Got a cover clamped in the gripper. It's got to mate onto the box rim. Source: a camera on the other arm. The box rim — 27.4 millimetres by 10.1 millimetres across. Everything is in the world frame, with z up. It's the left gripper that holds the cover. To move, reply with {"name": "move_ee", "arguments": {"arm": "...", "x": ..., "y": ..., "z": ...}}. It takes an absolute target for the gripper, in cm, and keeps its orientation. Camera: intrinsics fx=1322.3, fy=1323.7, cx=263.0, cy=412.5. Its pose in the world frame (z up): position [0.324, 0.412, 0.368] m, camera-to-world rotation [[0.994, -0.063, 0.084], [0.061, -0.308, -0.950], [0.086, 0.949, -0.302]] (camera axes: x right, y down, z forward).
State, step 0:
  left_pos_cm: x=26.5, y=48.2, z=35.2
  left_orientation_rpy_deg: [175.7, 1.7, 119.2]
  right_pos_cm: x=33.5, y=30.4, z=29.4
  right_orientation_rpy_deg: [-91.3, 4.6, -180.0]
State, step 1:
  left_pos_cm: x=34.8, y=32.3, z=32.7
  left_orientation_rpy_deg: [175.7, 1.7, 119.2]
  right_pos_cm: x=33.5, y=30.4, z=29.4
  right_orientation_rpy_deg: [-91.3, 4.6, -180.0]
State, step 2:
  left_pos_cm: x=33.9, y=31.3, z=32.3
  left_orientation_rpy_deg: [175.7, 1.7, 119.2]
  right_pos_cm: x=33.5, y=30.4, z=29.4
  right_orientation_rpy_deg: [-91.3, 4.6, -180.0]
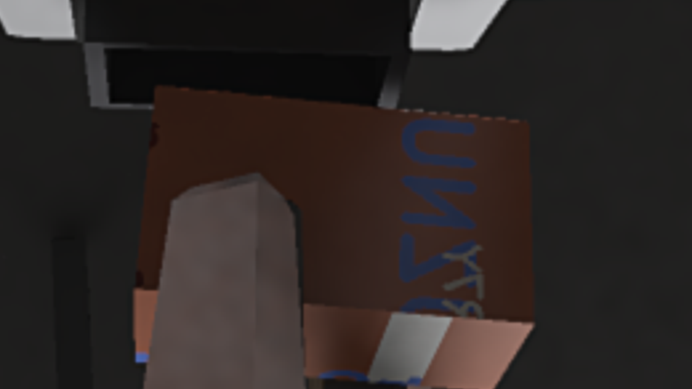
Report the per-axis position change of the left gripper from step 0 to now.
x=7.4, y=-16.9, z=-2.9
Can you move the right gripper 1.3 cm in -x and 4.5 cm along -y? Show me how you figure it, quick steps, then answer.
Now at x=33.5, y=30.4, z=29.4
Move by x=-1.3, y=-4.5, z=0.0
x: 33.5 - 1.3 = 32.2
y: 30.4 - 4.5 = 25.9
z: 29.4 + 0.0 = 29.4
=> {"name": "move_ee", "arguments": {"arm": "right", "x": 32.2, "y": 25.9, "z": 29.4}}
